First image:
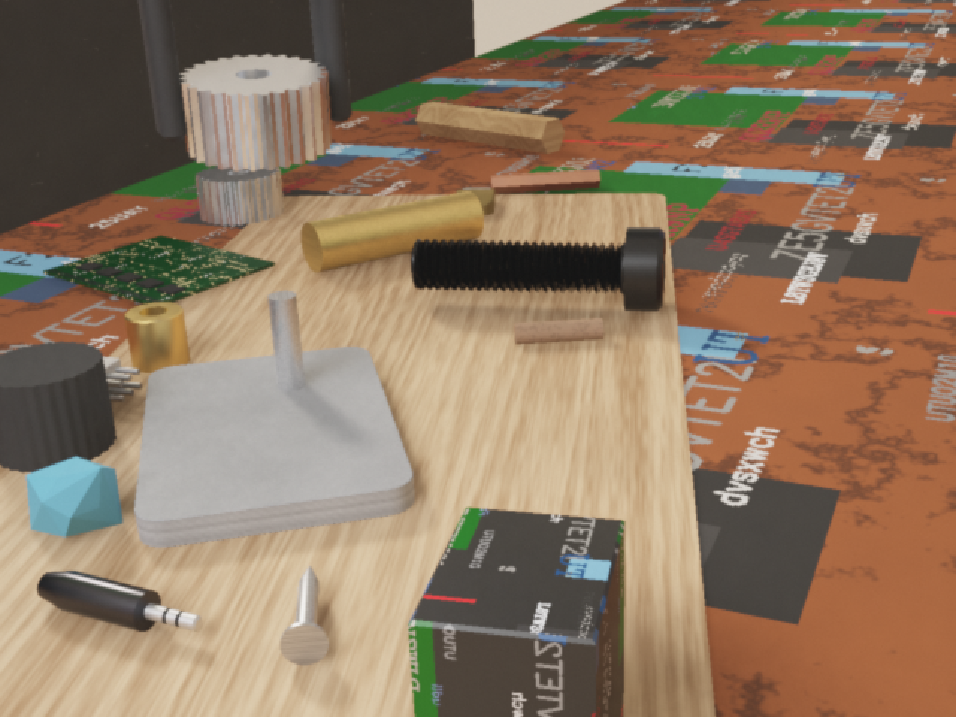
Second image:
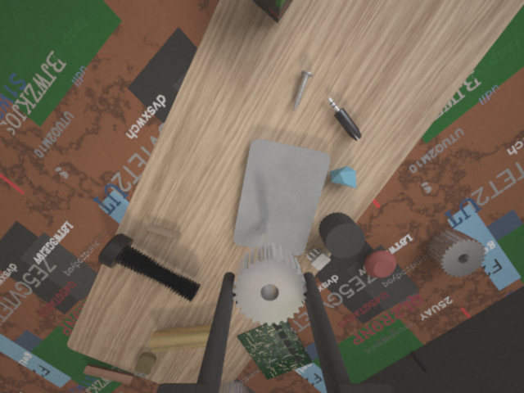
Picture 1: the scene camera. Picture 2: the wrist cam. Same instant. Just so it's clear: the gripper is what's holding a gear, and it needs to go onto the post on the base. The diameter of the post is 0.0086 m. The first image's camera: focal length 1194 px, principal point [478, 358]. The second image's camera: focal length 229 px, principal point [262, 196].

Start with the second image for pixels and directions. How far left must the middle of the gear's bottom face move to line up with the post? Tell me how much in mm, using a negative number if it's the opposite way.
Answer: 1.2
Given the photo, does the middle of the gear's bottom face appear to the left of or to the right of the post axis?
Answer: Right
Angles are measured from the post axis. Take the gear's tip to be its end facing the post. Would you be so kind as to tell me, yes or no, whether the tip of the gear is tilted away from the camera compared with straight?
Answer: Yes
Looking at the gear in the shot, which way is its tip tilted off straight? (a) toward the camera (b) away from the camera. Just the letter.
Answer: b
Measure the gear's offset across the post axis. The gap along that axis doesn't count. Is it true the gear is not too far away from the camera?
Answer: No
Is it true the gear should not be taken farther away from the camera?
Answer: Yes
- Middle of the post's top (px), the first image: [282, 295]
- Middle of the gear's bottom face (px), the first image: [260, 146]
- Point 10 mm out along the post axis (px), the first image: [278, 264]
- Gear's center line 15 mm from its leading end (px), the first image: [255, 95]
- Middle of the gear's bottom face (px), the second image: [268, 273]
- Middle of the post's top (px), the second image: [265, 237]
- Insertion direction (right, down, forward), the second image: [0.00, -0.29, 0.96]
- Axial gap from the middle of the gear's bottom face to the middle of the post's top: 45.3 mm
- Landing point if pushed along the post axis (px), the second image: [266, 239]
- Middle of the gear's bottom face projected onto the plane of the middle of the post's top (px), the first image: [276, 294]
